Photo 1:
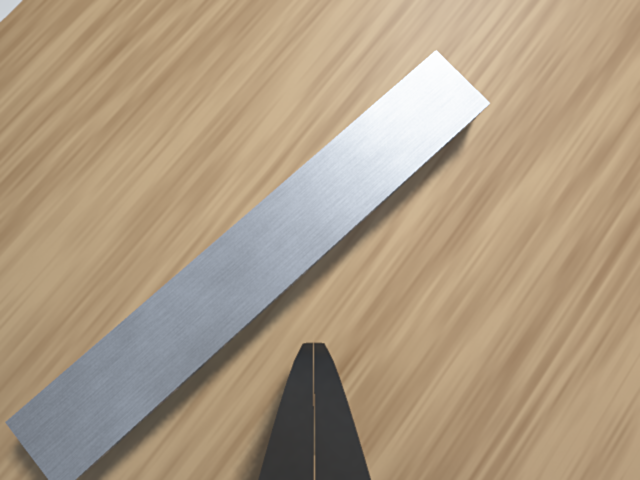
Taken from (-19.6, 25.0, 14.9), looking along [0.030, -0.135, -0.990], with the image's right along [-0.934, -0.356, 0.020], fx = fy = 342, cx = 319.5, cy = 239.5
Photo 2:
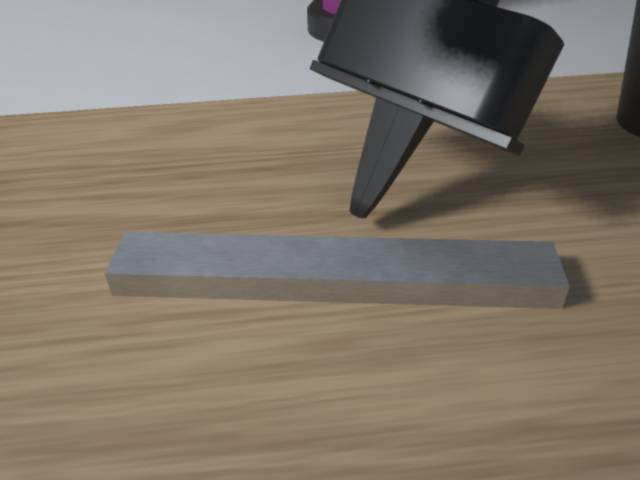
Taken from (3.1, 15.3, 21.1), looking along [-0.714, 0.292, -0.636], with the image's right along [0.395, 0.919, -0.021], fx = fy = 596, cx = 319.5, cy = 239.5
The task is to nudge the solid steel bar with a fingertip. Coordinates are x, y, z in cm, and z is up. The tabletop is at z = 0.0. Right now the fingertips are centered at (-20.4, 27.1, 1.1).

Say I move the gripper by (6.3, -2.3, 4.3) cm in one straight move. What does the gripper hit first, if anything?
Nothing
